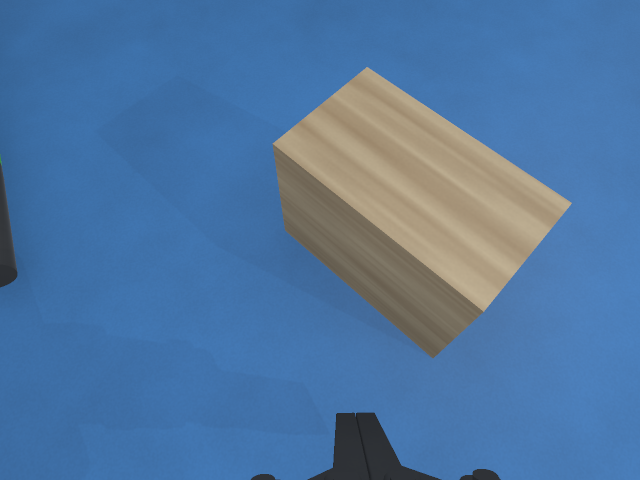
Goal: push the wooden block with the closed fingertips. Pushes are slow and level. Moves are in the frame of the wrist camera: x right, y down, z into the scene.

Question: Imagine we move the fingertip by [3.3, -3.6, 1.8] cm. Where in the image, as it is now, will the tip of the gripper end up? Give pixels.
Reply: [458, 290]

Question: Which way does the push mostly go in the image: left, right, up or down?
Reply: up

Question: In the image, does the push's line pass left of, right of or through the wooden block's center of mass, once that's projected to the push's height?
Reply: Right of it

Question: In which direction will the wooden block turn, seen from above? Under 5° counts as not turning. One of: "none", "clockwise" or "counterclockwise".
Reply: counterclockwise
